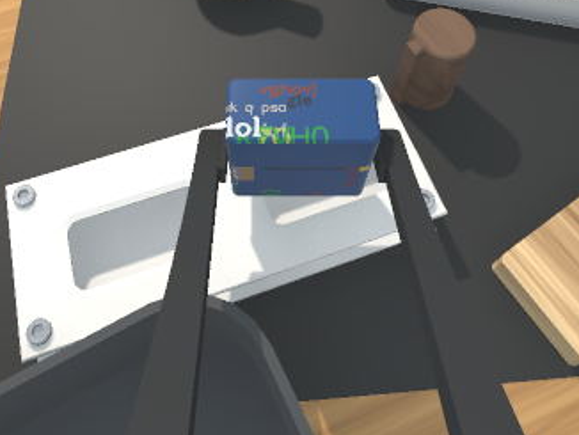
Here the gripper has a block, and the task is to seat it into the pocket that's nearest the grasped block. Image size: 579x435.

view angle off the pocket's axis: 23°
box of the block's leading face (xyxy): [234, 141, 360, 194]
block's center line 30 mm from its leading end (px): (301, 119)

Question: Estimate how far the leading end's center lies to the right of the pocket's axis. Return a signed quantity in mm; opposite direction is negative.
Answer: -8.5

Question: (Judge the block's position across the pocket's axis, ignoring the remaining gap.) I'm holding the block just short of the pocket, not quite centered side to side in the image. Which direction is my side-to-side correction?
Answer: Rightward.
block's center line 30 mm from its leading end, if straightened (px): (301, 119)
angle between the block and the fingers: 61°
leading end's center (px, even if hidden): (296, 167)

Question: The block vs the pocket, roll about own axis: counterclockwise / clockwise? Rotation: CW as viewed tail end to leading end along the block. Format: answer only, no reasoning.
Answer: clockwise

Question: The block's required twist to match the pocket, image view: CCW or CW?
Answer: CCW
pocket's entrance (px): (324, 174)

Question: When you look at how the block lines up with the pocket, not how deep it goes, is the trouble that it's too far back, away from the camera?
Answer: No

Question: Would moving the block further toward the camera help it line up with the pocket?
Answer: No
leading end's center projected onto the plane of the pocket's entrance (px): (295, 183)
